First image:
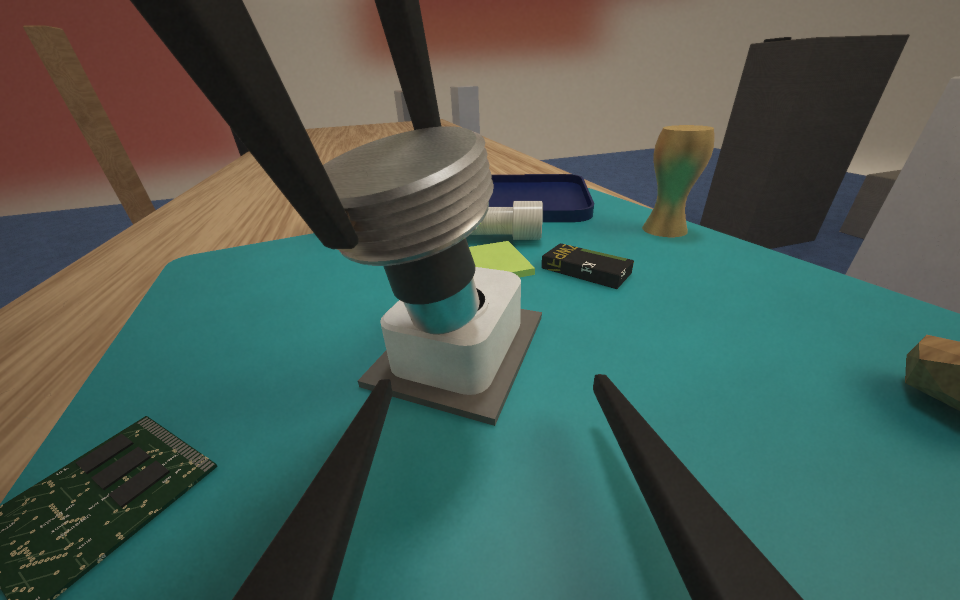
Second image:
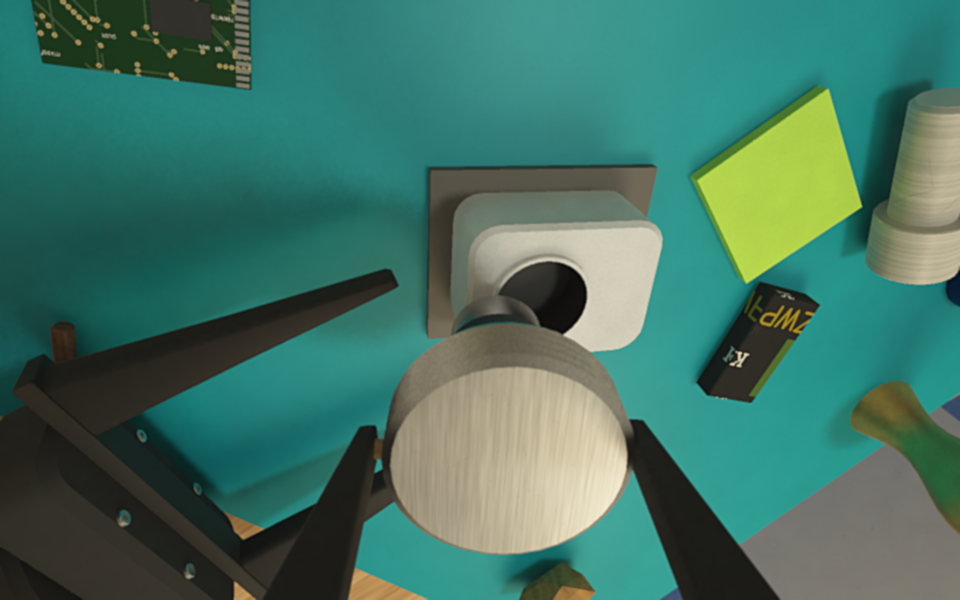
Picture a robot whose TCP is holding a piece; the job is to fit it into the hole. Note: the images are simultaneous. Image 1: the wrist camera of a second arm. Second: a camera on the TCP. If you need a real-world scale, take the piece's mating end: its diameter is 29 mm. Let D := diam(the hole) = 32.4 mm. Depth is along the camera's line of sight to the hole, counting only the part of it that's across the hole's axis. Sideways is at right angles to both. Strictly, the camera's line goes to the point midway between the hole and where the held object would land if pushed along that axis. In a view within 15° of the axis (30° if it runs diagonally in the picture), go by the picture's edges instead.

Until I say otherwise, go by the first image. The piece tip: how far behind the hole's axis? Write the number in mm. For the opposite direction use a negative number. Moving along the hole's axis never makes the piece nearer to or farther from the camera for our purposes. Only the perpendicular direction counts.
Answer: -18
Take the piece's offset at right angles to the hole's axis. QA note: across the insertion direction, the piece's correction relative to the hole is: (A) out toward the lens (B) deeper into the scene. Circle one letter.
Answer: B
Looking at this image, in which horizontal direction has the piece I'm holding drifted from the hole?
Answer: To the left.
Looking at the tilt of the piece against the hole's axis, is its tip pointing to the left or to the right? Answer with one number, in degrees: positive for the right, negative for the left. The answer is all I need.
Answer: 10
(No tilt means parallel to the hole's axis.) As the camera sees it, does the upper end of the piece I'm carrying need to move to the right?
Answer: Yes
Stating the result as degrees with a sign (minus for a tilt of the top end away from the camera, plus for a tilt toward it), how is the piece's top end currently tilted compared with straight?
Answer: +7°
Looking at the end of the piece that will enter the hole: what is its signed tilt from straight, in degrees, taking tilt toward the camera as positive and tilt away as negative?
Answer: -7°
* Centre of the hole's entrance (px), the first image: [450, 300]
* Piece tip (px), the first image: [445, 310]
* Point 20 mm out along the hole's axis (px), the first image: [446, 261]
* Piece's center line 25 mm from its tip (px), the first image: [428, 260]
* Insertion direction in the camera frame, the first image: [0.04, 0.85, 0.52]
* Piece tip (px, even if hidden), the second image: [495, 334]
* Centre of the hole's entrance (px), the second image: [541, 304]
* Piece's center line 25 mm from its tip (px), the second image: [499, 376]
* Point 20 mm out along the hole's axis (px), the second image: [561, 338]
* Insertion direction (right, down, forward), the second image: [-0.21, -0.51, 0.83]
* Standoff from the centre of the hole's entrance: 6 mm
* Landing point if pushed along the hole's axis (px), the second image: [491, 324]
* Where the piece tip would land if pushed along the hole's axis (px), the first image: [447, 322]
